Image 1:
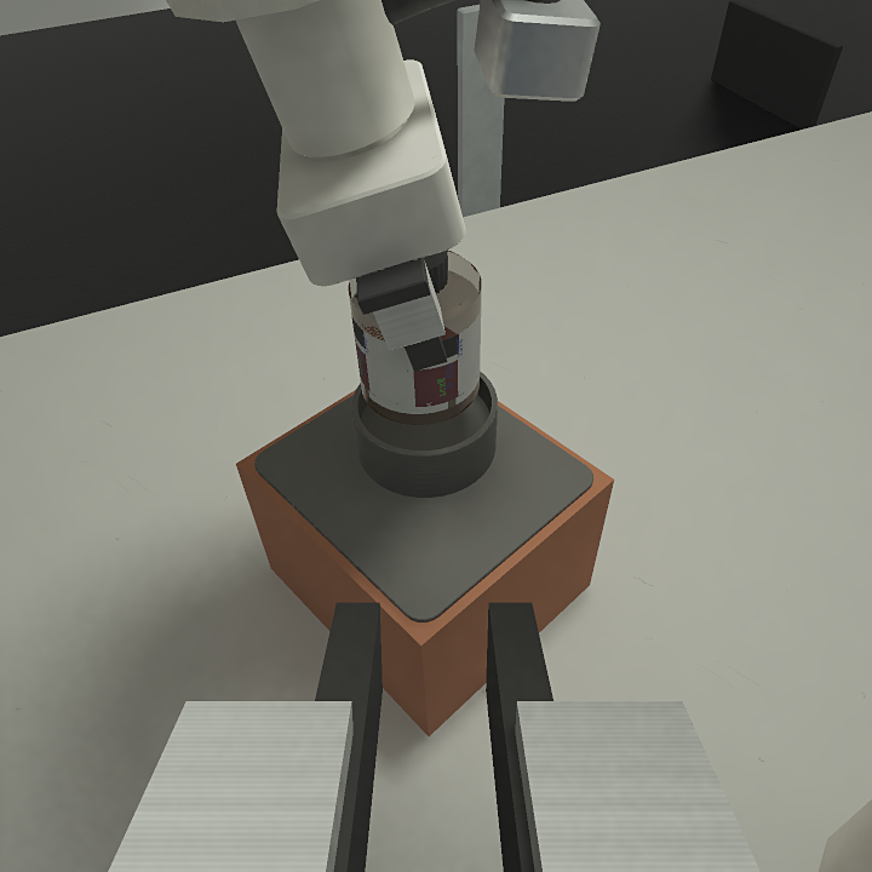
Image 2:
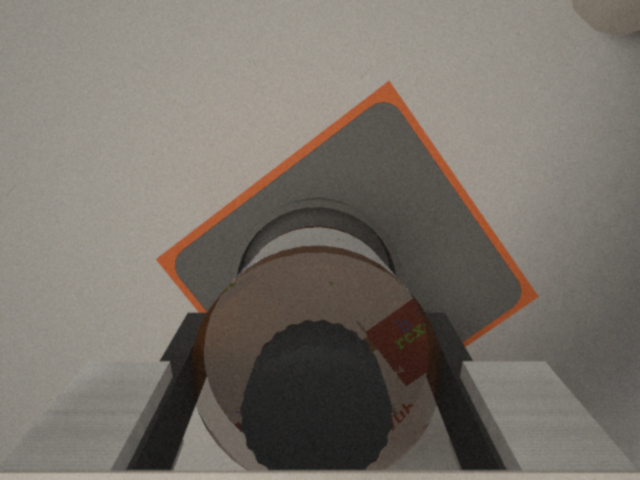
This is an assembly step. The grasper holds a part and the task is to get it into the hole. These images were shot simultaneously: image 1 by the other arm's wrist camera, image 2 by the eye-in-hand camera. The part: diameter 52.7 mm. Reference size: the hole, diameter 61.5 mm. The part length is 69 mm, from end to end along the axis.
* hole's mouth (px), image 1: (424, 401)
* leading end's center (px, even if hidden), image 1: (420, 386)
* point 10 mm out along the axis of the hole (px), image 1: (423, 385)
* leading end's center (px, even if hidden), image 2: (316, 298)
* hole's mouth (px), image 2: (316, 287)
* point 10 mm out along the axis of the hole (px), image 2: (316, 295)
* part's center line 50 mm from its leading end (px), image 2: (316, 365)
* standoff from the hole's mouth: 9.5 mm
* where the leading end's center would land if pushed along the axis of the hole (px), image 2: (316, 290)
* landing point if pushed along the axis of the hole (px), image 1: (421, 401)
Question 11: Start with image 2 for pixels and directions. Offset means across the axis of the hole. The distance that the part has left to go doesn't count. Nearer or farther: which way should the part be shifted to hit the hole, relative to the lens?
Nearer
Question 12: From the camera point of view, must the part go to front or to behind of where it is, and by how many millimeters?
To front, 1.4 mm
